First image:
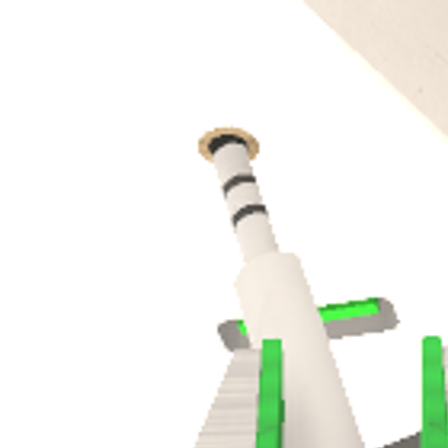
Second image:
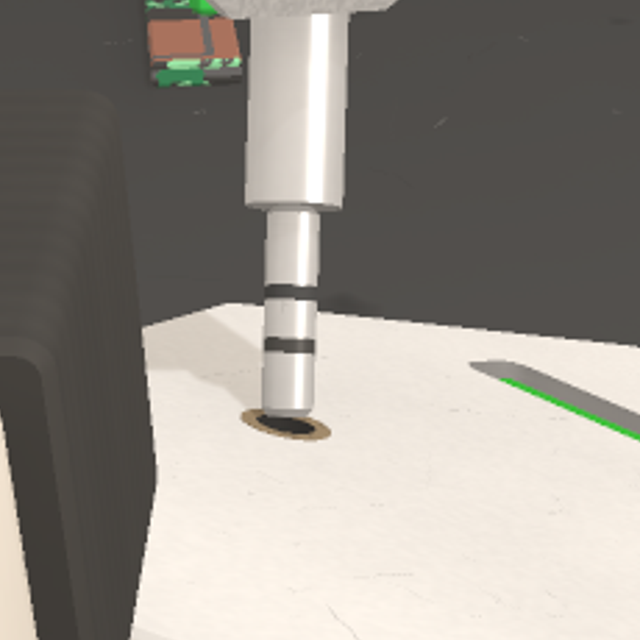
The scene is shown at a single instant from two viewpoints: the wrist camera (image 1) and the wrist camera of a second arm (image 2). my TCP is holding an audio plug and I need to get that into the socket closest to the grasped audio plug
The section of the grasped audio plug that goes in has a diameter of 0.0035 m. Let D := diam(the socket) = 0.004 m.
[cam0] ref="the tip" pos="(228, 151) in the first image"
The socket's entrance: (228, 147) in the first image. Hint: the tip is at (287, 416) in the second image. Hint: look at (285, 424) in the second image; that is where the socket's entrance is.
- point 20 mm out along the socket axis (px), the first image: (213, 340)
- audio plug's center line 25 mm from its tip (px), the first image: (304, 386)
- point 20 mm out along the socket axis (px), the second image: (345, 131)
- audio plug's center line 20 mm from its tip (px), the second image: (296, 117)
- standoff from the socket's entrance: 1 mm
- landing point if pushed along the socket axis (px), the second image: (285, 424)
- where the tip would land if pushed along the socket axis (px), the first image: (228, 146)
